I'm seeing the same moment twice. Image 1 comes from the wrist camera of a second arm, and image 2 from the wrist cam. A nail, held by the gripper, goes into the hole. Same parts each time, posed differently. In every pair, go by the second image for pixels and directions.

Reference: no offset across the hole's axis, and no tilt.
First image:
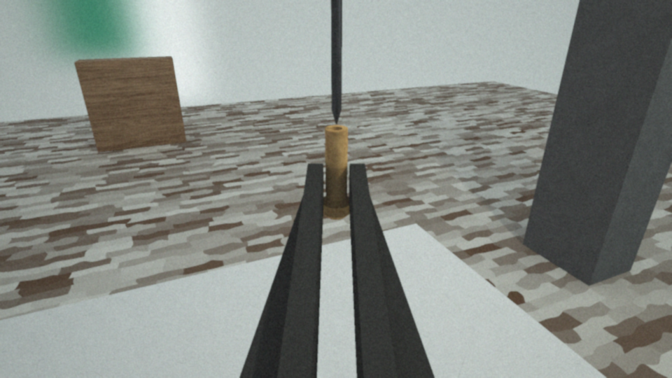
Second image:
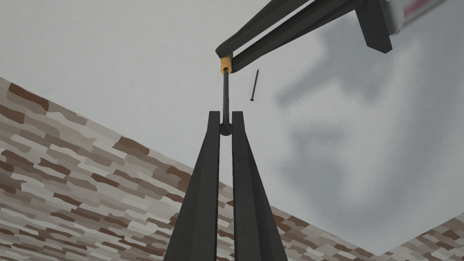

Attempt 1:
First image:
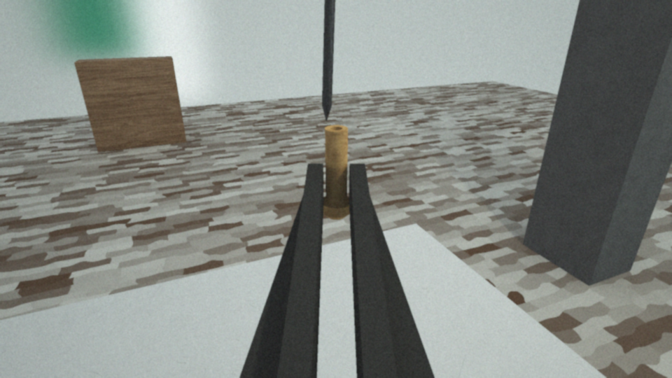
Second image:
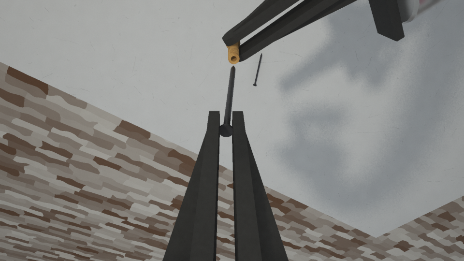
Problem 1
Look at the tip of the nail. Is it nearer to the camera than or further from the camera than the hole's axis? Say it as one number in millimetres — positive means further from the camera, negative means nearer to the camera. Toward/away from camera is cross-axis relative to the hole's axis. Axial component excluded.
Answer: 3.6
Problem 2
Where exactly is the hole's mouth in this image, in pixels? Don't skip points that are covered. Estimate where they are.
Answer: (233, 58)
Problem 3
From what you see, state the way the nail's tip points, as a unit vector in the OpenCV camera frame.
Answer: [0.06, -0.63, 0.77]

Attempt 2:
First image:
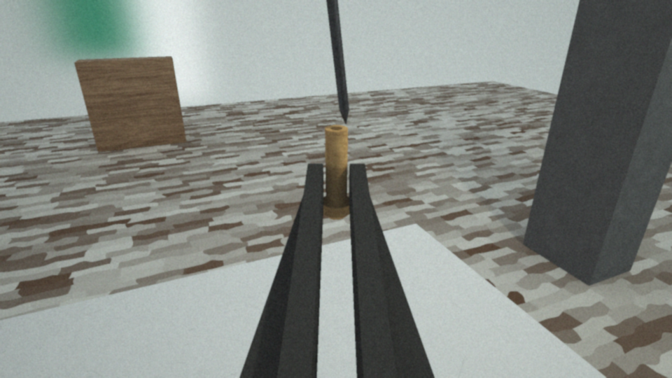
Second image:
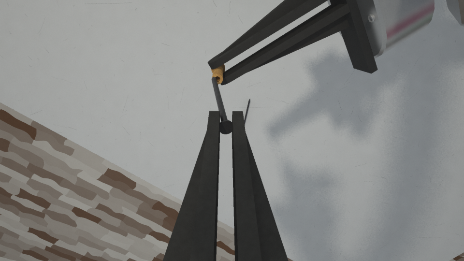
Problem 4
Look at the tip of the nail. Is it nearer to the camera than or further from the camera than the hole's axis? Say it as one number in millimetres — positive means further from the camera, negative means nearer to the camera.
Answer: -1.4
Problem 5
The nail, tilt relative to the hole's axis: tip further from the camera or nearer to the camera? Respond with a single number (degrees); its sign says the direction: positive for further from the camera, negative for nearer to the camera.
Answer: -3
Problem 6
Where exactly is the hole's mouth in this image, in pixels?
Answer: (217, 79)
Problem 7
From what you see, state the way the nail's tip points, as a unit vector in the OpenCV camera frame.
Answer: [-0.15, -0.51, 0.85]

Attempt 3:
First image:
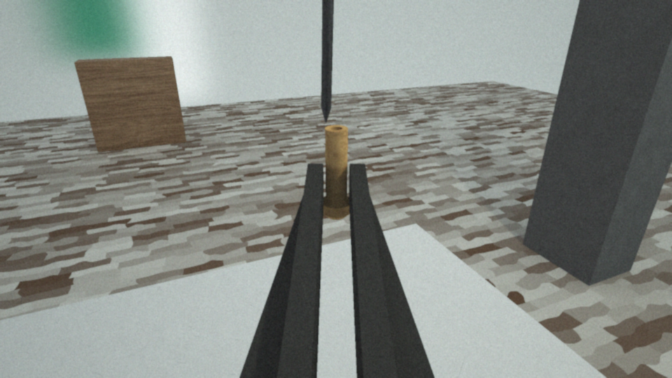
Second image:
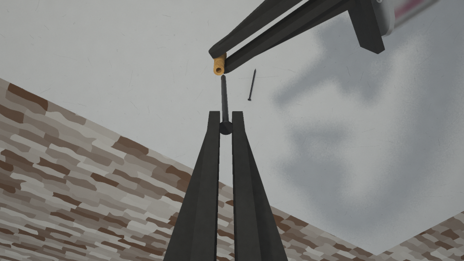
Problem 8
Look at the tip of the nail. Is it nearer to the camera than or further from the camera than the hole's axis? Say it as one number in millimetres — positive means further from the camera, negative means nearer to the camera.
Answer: 1.7
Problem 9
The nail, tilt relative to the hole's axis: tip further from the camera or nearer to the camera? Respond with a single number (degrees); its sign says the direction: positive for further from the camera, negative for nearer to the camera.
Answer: 3
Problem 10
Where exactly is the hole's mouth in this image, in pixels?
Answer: (218, 70)
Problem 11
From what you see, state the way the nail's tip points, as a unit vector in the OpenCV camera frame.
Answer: [-0.05, -0.54, 0.84]

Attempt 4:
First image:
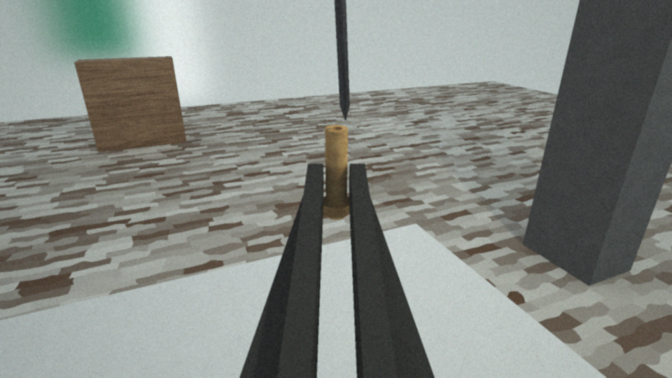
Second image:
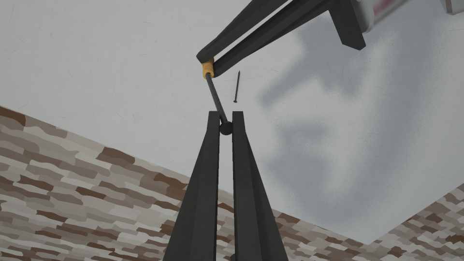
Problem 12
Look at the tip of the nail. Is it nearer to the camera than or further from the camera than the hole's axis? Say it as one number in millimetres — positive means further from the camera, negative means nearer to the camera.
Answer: -2.4
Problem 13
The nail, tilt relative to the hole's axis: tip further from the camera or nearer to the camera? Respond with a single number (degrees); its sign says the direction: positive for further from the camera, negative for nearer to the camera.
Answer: 1
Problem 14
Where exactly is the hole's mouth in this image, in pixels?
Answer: (208, 74)
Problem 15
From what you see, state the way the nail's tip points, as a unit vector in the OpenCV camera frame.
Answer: [-0.22, -0.55, 0.81]
